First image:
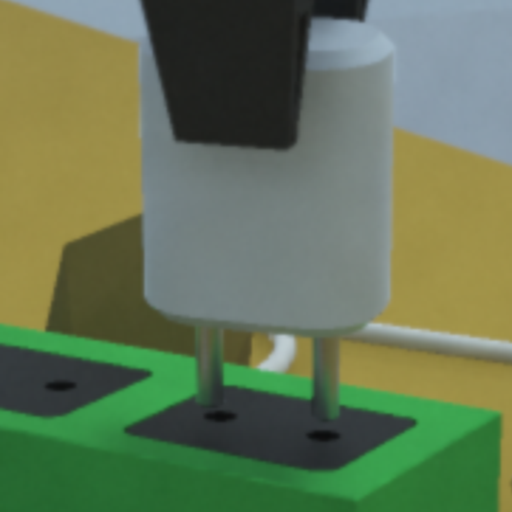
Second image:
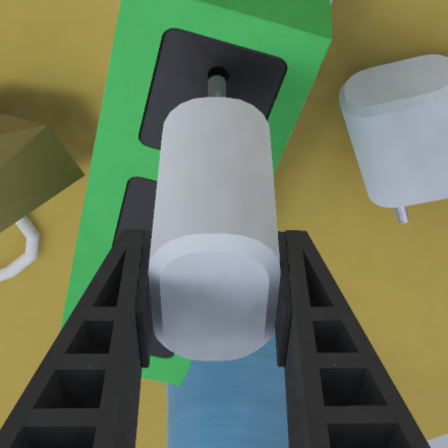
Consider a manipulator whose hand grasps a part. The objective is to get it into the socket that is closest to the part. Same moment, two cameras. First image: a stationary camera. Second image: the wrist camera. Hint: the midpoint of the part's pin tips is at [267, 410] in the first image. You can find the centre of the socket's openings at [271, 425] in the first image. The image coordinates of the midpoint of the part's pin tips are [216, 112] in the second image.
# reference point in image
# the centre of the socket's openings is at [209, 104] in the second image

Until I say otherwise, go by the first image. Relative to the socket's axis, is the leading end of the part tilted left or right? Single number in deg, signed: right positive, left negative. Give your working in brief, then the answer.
Leading end at [267, 410]
30 mm back along its center line: [266, 230]
If it were straight, that would be at [268, 226]
The difference has a component of 2.0 px left
At about 6.52 px/mm, that's 2.0 / 6.52 = 0.3 mm
Its rear end leans asin(0.3 / 30) = 1° that way, so its leading end points right
Answer: 1

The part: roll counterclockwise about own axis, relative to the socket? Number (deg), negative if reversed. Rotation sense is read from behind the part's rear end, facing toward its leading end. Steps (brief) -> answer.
Across its leading end, its midline runs from [197, 402] to [338, 418]
Matched to the socket, that would run from [205, 396] to [331, 425]
So it's rolled about 14° counterclockwise
Answer: 14

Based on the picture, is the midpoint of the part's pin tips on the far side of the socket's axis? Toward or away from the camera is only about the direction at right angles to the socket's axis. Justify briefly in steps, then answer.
The first image: leading end at [267, 410], socket at [271, 425]
The second image: leading end at [216, 112], socket at [209, 104]
Let g be the gap along the axis, d the offset away from the first image's camera, and s the offset to the right in the first image
s ≈ -0.6 mm
In the first image it looks 2.4 mm out along the axis: 0.95 g + 0.31 d = 2.4
In the second image it looks 2.2 mm across the axis (right is positive): -0.91 d - 0.41 s = 2.2
Solving: g = 3.2 mm, d = -2.1 mm
Answer: no

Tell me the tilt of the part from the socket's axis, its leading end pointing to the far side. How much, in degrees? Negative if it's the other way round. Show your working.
Leading end at [267, 410]
30 mm back along its center line: [266, 230]
If it were straight, that would be at [268, 226]
The difference has a component of 4.0 px to the near side
At about 1.5 px/mm, that's 4.0 / 1.5 = 2.7 mm
Its rear end leans asin(2.7 / 30) = 5° that way, so its leading end points to the far side
Answer: 5

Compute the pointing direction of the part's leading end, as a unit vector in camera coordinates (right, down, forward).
[0.02, 0.92, 0.38]

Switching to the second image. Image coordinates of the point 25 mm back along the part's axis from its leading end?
[215, 179]

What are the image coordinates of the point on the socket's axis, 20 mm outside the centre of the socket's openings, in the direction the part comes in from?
[200, 156]

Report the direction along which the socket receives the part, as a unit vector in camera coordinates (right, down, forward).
[0.05, -0.68, 0.73]

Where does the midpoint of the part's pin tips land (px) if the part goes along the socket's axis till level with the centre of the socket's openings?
[217, 105]

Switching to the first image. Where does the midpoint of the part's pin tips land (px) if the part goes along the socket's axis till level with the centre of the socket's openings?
[267, 430]
